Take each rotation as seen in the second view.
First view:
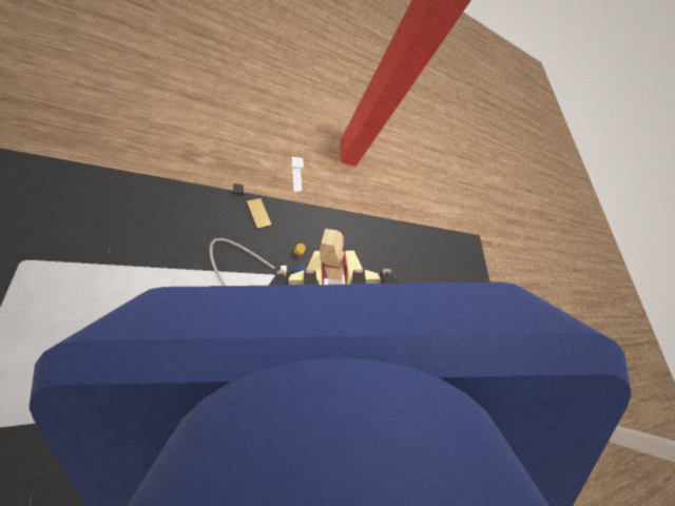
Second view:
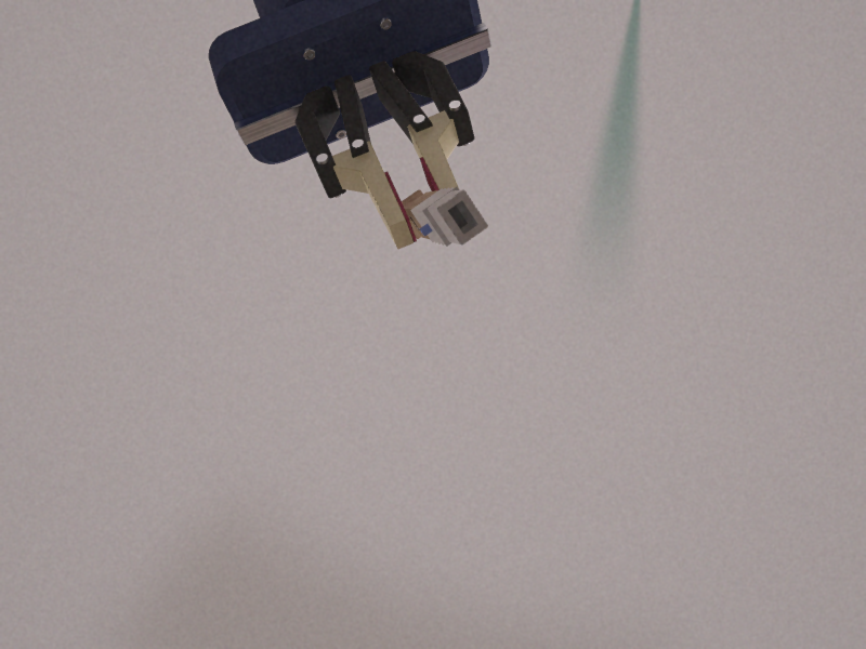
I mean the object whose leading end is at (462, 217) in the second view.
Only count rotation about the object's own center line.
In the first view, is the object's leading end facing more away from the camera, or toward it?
away
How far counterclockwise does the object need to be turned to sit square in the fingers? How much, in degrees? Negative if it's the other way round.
-13
